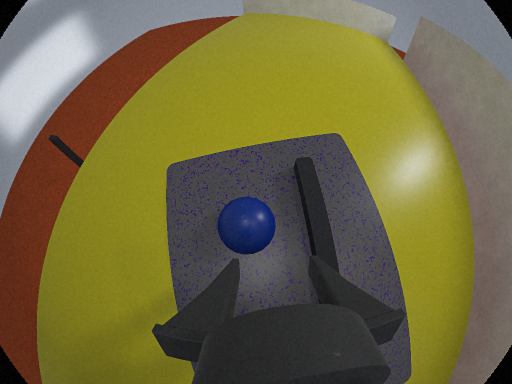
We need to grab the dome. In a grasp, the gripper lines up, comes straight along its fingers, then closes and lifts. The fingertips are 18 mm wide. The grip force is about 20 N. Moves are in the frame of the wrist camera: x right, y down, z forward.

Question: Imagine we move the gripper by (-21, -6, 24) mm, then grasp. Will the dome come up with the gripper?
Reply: No.

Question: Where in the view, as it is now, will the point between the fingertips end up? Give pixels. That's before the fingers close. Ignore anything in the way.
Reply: (248, 250)

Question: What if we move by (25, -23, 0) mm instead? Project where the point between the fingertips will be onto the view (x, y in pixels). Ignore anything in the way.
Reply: (308, 236)

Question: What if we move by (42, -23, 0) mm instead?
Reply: (328, 235)

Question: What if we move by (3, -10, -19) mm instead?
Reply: (282, 264)

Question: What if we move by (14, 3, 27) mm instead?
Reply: (286, 257)

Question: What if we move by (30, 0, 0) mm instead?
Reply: (312, 265)

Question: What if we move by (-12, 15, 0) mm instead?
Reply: (258, 284)

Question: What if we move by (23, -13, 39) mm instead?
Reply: (294, 238)
